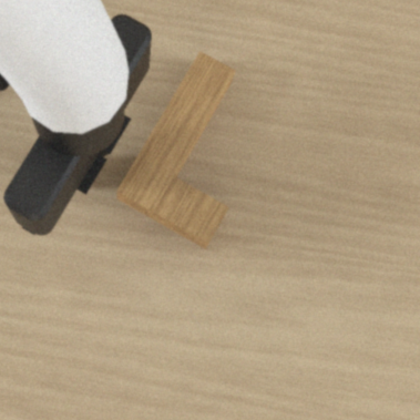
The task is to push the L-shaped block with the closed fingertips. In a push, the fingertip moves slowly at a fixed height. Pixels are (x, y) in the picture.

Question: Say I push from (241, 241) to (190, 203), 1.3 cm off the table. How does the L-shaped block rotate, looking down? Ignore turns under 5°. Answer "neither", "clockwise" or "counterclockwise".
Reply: clockwise
